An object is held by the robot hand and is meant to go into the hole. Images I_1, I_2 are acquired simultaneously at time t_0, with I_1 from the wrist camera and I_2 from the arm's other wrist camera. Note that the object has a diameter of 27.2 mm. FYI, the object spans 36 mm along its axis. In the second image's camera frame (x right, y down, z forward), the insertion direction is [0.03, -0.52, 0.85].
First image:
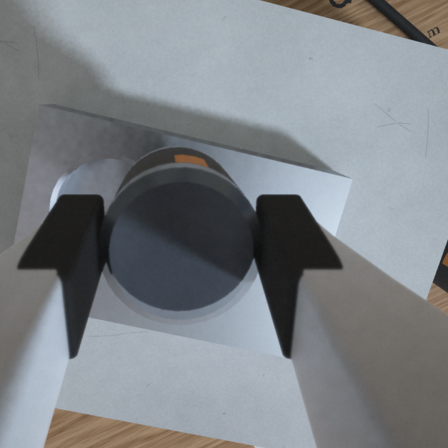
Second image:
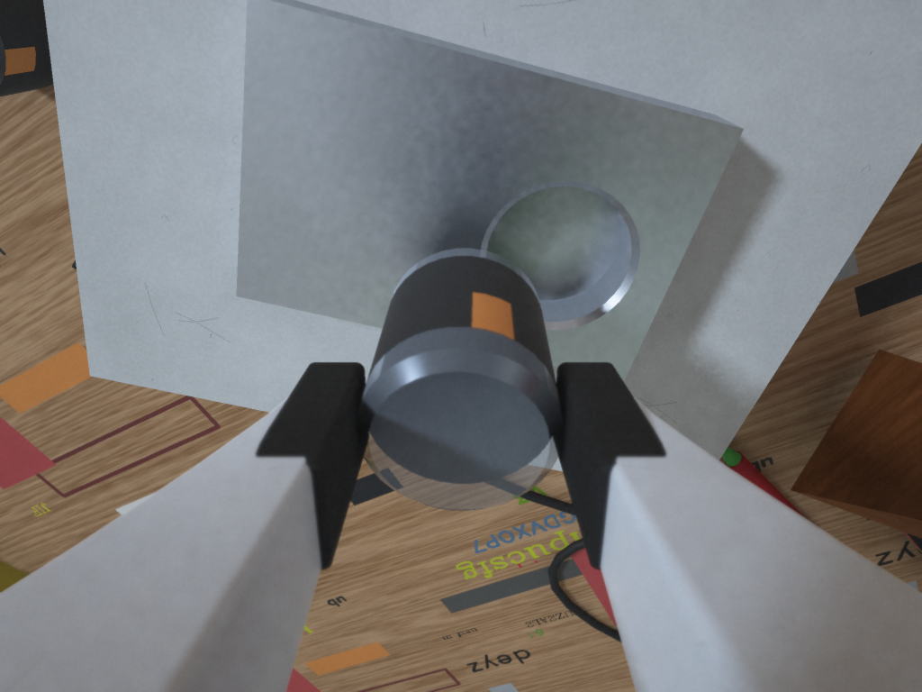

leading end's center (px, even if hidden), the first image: [176, 201]
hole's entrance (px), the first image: [108, 212]
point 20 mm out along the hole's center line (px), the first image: [97, 234]
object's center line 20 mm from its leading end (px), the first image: [178, 225]
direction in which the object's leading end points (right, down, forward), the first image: [-0.03, -0.18, 0.98]
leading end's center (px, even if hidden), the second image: [465, 314]
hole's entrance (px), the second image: [559, 261]
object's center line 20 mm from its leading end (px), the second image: [462, 376]
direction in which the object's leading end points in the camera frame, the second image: [0.03, -0.52, 0.85]
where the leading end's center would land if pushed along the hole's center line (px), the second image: [466, 285]
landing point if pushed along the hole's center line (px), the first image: [175, 191]
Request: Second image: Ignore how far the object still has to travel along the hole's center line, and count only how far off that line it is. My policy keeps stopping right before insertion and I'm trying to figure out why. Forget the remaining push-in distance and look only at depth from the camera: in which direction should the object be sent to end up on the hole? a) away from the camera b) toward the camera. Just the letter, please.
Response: b
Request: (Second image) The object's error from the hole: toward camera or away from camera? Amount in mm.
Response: Away from camera, 2.8 mm.
